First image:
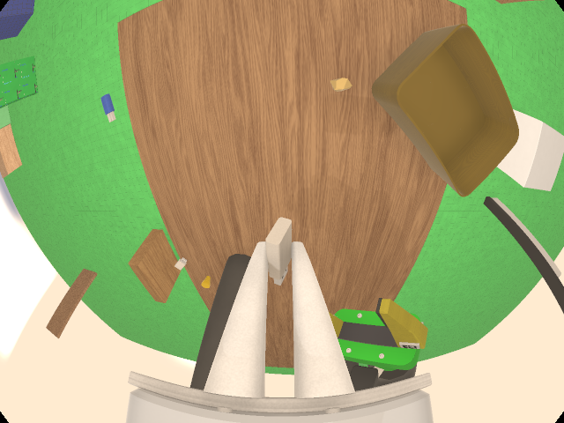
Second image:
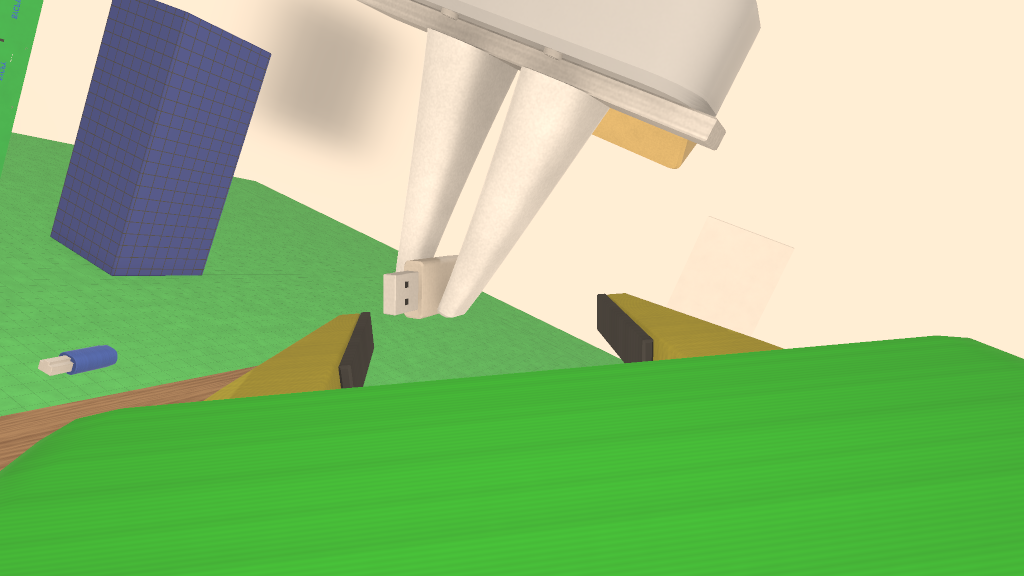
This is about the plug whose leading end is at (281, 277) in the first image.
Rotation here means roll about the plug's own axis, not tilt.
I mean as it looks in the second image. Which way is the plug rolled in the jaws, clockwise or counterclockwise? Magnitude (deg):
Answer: counterclockwise, 23°
